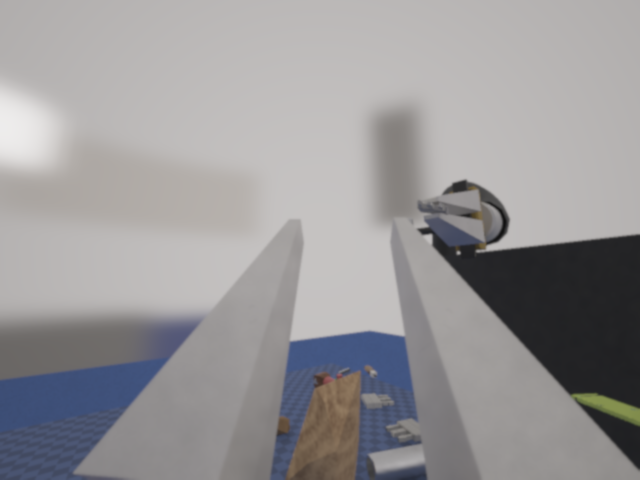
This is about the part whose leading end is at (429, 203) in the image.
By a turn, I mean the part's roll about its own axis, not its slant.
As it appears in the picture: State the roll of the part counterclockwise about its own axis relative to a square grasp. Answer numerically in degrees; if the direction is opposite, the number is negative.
-18
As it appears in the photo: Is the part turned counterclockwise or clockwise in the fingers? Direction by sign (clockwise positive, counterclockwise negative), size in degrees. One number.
18
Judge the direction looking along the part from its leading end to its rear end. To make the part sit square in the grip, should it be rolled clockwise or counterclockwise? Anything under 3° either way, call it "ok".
Counterclockwise
